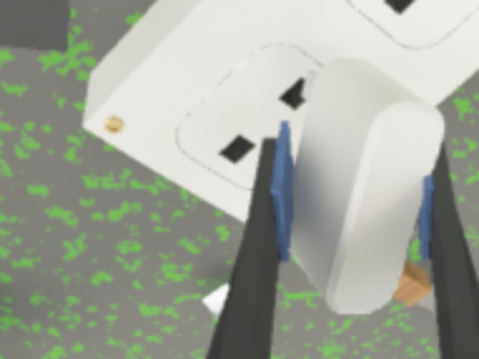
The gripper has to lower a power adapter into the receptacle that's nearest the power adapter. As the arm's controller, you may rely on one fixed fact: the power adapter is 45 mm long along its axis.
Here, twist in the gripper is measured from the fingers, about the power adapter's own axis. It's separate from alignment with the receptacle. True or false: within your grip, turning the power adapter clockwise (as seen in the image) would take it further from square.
True
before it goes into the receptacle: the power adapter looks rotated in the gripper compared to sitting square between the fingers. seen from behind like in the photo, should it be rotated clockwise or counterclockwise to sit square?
counterclockwise
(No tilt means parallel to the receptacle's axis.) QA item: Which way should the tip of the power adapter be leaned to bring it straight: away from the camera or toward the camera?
The tip should be leaned 12° toward the camera.
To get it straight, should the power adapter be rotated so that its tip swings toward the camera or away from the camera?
Toward the camera
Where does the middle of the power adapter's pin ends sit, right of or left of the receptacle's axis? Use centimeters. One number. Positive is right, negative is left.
0.78
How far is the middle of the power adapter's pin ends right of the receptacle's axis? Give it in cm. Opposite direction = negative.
0.78
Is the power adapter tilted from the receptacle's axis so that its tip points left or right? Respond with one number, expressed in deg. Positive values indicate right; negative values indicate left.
-15
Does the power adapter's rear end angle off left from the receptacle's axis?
No
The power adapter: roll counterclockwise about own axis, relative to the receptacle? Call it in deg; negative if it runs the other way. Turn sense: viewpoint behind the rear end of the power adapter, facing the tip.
27
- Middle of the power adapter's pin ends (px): (301, 127)
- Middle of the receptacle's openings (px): (267, 122)
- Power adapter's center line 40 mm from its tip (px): (376, 206)
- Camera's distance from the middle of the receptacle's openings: 18.7 cm
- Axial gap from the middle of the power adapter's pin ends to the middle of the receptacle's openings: 0.68 cm
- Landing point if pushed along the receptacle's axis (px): (297, 109)
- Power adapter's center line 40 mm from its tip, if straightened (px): (330, 253)
